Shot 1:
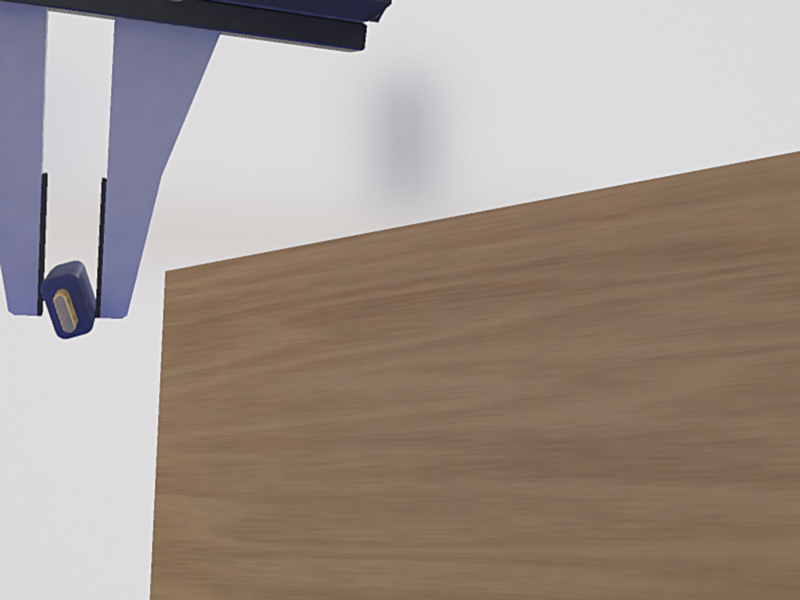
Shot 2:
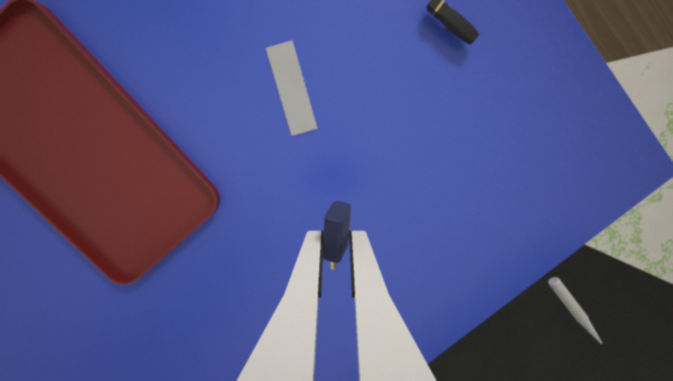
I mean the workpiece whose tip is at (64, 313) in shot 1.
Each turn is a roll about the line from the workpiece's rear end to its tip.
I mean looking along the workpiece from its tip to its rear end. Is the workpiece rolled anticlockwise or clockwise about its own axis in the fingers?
anticlockwise

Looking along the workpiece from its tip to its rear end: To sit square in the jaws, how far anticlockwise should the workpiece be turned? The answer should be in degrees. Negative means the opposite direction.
-20

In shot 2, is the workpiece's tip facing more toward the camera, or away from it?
away
